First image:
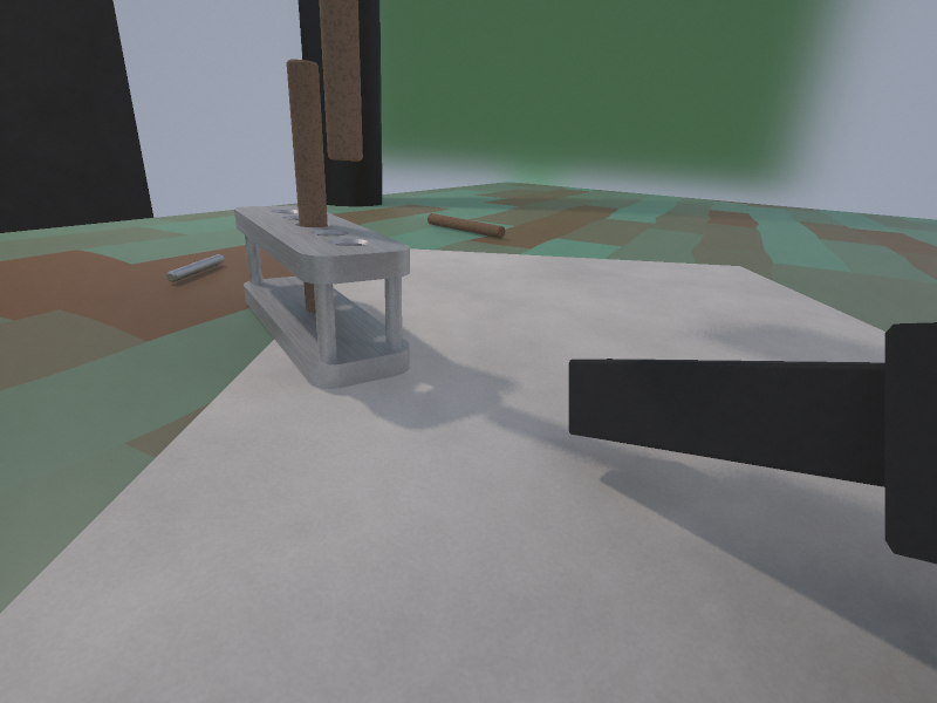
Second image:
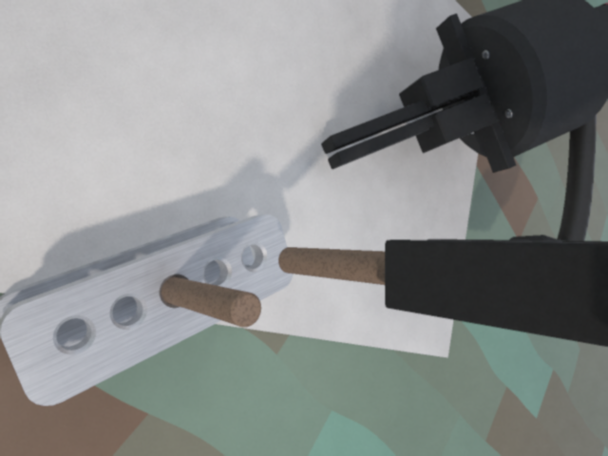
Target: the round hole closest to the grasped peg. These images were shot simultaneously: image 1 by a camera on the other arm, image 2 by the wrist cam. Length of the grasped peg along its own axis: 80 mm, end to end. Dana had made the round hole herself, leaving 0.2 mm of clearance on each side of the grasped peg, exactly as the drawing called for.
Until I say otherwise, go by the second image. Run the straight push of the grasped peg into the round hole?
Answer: Yes. It's lined up and straight, so push it straight in.
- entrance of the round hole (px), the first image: (349, 242)
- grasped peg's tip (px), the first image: (345, 159)
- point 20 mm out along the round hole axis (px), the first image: (346, 169)
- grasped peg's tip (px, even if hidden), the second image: (288, 260)
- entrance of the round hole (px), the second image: (254, 256)
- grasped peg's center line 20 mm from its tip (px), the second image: (324, 263)
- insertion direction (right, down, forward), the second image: [-0.62, 0.00, 0.78]
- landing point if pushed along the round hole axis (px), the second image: (254, 257)
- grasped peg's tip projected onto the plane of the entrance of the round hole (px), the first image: (349, 242)
